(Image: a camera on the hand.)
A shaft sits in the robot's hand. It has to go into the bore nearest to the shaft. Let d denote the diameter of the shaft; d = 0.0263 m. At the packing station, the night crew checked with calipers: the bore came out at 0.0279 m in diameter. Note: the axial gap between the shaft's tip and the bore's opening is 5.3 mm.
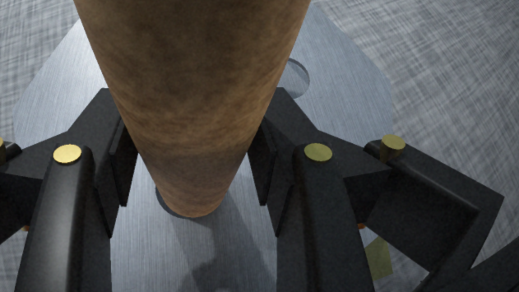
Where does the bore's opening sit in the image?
(188, 187)
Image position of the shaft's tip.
(193, 185)
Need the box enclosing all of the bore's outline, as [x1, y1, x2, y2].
[155, 157, 221, 219]
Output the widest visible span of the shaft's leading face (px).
65
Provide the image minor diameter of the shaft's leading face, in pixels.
61
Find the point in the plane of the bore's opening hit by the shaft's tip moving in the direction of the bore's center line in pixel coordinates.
(193, 189)
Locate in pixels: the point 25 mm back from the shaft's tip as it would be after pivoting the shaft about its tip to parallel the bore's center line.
(188, 166)
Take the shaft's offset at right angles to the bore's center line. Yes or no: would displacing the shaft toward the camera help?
No
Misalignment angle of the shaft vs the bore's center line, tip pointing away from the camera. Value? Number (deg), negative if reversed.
3
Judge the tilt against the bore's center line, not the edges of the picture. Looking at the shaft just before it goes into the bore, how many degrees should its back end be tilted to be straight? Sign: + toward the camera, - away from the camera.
-3°
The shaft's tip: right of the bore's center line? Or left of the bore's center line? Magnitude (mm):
2.1 mm right
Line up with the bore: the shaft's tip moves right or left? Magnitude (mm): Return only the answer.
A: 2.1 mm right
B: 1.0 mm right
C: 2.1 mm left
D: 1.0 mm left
C
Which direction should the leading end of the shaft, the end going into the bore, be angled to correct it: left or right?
right
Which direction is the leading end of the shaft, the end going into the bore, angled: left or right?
left
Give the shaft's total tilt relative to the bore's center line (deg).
4
